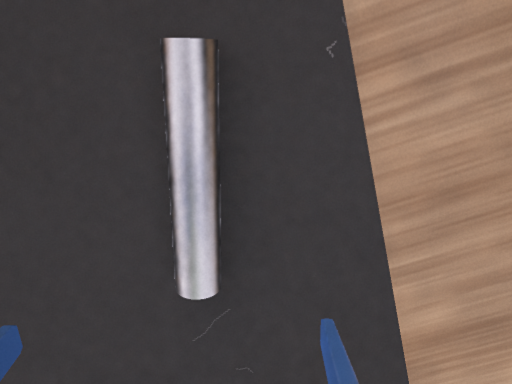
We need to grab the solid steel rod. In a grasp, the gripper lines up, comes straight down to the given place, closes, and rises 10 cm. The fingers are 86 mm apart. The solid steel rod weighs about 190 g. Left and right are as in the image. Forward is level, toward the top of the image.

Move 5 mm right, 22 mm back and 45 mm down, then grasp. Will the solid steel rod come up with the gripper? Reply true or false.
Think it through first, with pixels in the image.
Open fingertips: (103, 305) and (312, 301)
Their height above the table: 9 mm
Way in: clear.
Between the pads: nothing. They close 3 mm to the side of it.
Answer: false

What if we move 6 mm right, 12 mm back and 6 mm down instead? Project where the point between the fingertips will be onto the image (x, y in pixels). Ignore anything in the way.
(196, 352)

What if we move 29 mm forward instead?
(161, 243)

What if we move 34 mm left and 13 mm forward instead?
(43, 293)
